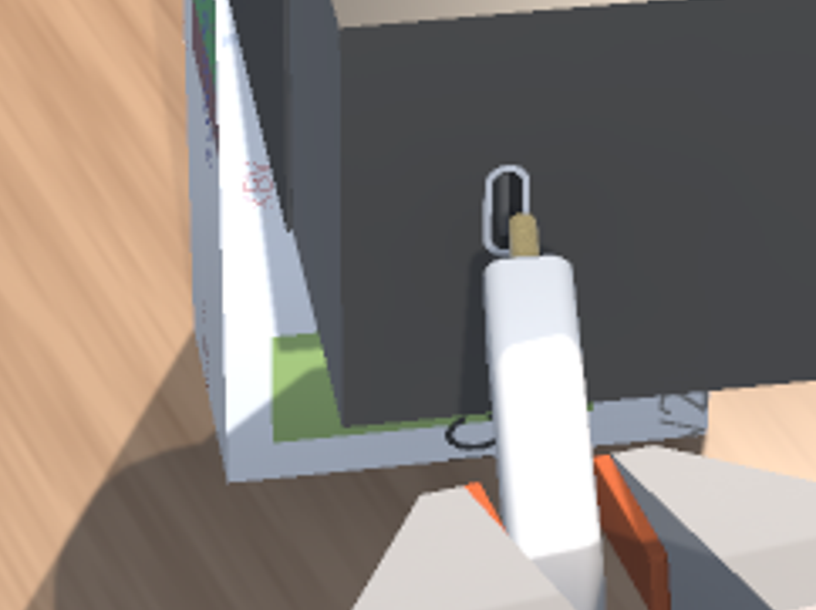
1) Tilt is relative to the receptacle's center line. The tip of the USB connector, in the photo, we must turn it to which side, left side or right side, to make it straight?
left
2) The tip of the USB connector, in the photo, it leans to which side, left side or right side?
right
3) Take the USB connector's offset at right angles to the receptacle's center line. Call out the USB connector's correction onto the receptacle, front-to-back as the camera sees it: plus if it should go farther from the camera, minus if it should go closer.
-1.6 mm
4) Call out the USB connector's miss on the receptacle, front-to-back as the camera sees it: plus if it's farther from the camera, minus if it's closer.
+1.6 mm
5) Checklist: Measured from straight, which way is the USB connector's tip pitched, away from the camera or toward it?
The tip is pitched 6° toward the camera.
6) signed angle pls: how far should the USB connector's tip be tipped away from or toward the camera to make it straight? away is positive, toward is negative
+6°
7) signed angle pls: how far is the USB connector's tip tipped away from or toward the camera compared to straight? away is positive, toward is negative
-6°
